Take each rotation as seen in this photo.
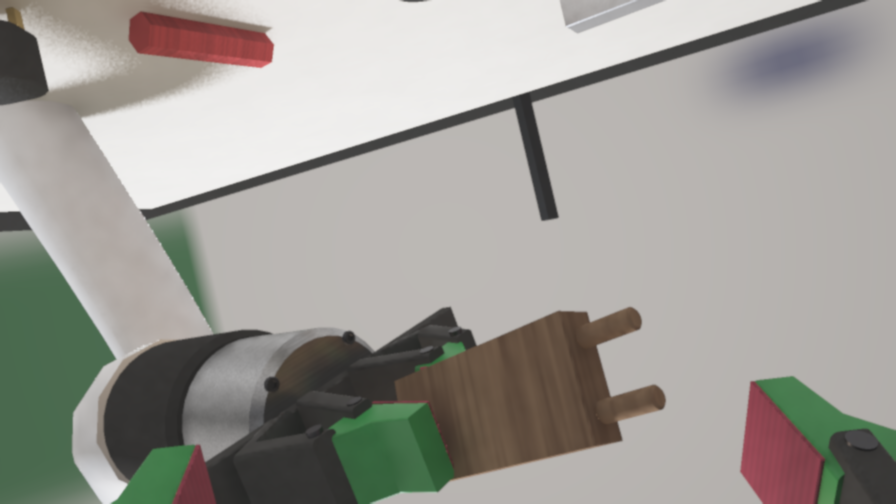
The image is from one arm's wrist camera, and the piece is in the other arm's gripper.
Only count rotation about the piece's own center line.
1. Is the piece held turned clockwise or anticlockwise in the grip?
Clockwise
